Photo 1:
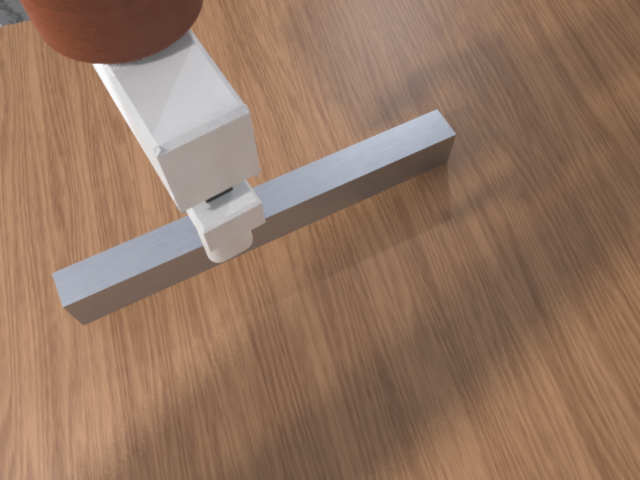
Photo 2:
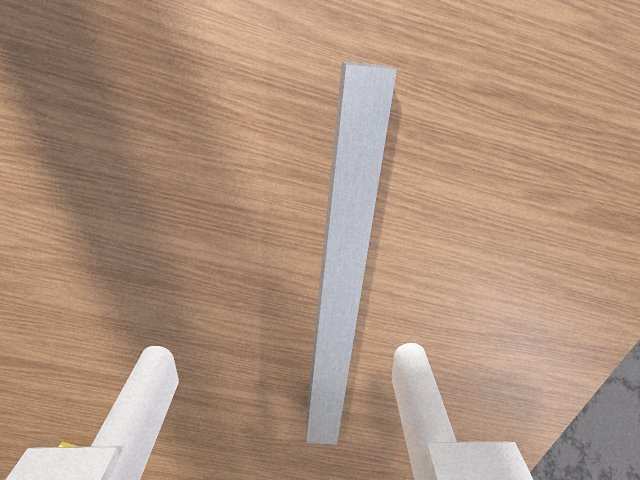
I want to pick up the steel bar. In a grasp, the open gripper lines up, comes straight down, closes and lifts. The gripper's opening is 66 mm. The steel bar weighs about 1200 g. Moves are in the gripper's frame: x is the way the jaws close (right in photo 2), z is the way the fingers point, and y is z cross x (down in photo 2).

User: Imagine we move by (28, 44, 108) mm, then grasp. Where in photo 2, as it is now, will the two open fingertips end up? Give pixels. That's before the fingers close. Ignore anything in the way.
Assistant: (292, 288) and (402, 287)

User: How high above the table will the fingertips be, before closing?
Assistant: 11 mm

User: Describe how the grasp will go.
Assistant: It's held firmly, and lifts cleanly.

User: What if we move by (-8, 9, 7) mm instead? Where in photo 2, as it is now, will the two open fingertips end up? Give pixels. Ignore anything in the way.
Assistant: (162, 373) and (361, 371)

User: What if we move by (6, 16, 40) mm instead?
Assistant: (228, 324) and (387, 323)

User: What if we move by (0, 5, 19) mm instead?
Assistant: (195, 337) and (380, 335)

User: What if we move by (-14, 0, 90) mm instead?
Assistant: (205, 236) and (334, 234)

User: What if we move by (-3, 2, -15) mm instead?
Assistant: (150, 412) and (391, 409)

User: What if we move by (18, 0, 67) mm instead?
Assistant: (262, 257) and (406, 256)

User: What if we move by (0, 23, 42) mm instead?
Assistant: (216, 333) and (370, 331)
